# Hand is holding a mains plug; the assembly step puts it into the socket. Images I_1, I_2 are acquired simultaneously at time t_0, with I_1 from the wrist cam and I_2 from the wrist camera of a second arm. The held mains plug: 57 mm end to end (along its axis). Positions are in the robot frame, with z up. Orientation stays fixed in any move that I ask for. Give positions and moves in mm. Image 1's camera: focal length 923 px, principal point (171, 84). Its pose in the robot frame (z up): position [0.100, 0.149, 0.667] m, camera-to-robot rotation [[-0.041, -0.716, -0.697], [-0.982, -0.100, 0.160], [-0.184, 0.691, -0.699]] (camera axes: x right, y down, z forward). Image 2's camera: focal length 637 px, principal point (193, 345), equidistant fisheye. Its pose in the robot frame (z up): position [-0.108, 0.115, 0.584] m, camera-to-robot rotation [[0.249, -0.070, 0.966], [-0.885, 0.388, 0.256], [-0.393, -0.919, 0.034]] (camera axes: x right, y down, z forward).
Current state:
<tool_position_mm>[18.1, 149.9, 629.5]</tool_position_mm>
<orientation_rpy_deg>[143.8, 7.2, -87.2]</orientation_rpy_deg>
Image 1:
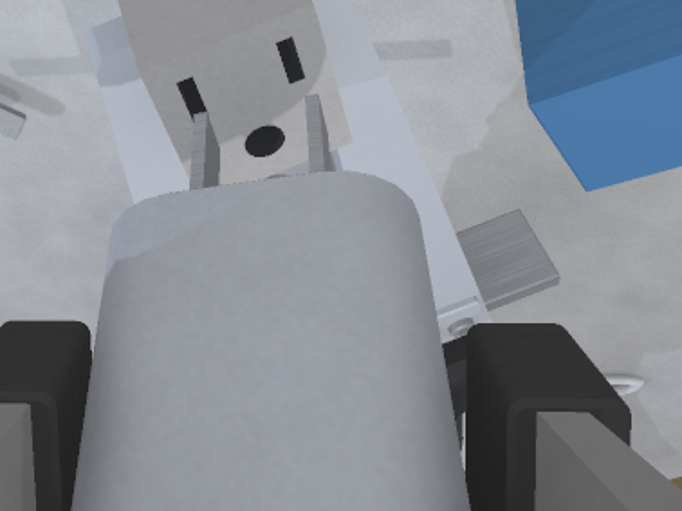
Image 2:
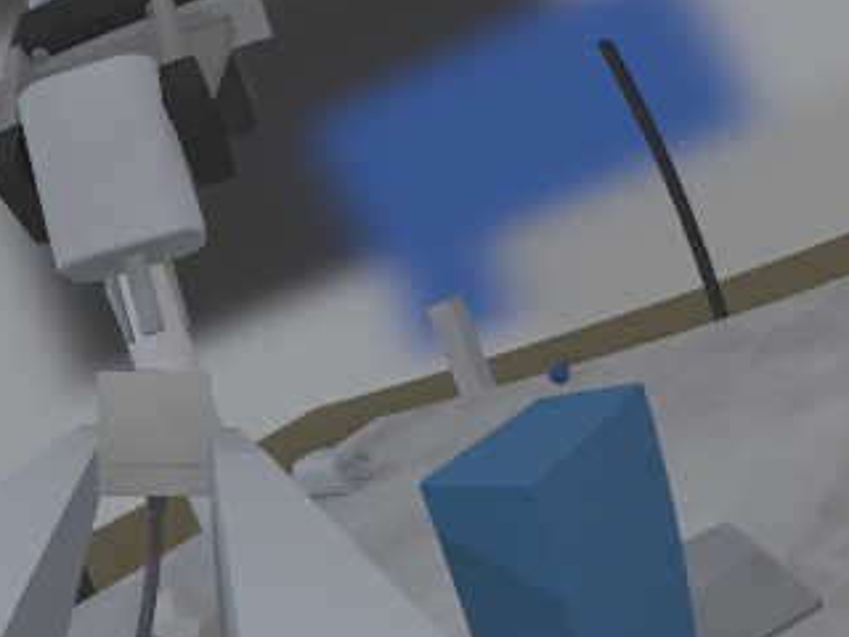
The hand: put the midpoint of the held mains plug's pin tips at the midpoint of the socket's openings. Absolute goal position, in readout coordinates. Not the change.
[17.5, 152.9, 622.5]
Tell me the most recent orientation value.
[143.8, 7.2, -87.2]
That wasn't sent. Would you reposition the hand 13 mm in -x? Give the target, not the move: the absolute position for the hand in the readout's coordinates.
[5.1, 149.9, 629.5]
